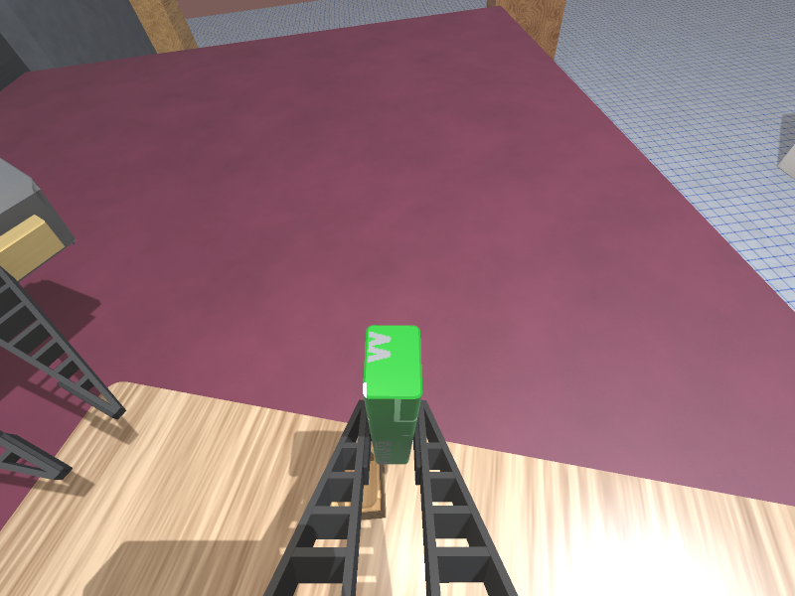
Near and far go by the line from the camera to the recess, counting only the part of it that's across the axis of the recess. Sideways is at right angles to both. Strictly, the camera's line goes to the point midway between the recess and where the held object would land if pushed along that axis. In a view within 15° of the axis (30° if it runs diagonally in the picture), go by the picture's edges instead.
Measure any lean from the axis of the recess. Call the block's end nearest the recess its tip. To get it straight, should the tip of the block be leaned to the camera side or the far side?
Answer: Lean it 7° to the camera side.

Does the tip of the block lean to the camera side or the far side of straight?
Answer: It leans to the far side, by 7°.

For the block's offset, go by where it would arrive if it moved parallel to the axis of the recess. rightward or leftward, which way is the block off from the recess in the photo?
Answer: rightward

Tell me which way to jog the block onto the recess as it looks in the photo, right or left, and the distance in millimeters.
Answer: Left, 20.6 millimeters

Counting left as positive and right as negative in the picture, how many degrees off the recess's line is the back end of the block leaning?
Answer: -3°

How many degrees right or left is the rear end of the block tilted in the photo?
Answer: 3° right.

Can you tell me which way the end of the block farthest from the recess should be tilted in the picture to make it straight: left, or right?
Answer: Left

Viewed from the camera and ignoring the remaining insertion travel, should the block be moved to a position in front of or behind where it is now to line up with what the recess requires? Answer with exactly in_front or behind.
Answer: in_front

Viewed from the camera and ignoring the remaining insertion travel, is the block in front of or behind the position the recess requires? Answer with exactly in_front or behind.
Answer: behind

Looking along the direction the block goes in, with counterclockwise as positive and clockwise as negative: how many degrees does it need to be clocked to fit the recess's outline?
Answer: 4°
